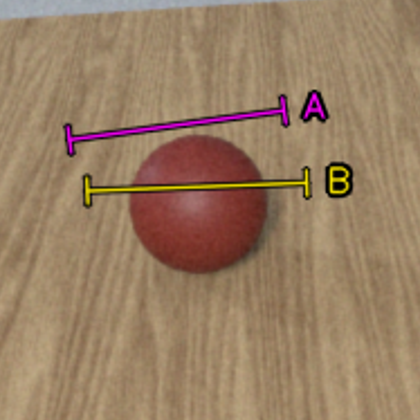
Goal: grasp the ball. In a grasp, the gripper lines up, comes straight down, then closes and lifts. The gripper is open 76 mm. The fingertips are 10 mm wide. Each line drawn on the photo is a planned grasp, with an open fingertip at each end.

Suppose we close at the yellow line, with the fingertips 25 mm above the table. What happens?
It's held firmly, and lifts cleanly.
